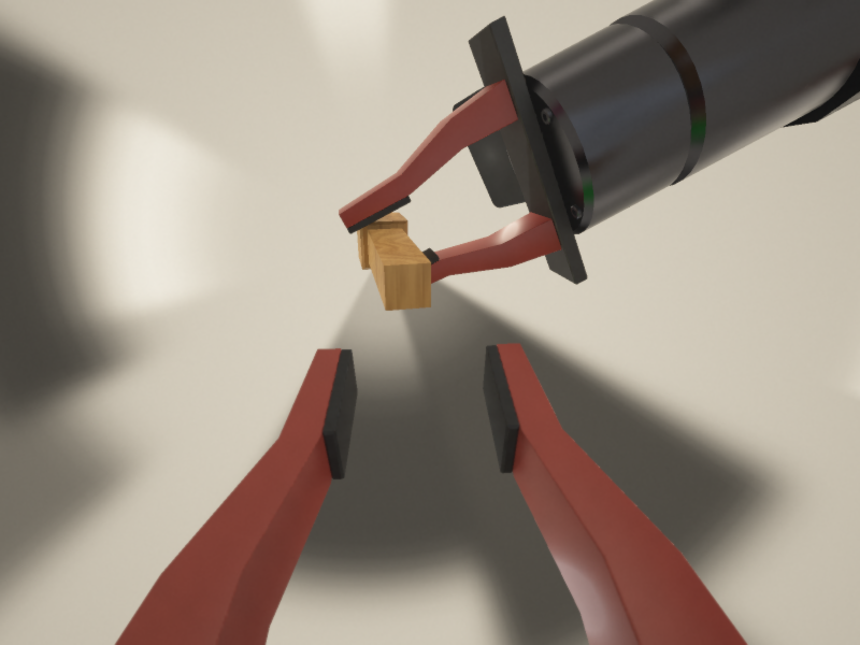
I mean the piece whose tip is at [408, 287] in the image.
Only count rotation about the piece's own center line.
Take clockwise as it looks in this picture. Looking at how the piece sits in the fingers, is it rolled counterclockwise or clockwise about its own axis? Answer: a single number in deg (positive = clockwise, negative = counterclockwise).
25.7
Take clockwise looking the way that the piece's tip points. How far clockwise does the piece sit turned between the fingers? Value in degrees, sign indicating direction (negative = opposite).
-25.7
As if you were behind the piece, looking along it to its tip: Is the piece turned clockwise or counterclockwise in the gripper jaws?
Counterclockwise
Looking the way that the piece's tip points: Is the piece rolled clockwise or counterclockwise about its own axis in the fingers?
Counterclockwise
